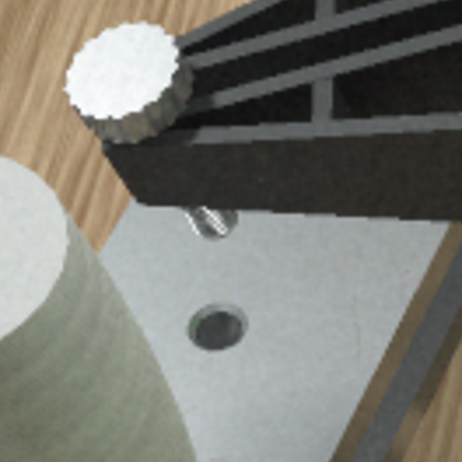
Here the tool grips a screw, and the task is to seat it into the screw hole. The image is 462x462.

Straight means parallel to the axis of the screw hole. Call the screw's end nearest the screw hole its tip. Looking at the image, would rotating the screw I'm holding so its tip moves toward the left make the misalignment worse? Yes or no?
No

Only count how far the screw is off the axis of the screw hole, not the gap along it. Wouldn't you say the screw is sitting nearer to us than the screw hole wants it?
Yes

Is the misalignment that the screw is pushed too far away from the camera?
No

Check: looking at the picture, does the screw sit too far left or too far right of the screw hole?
Too far right
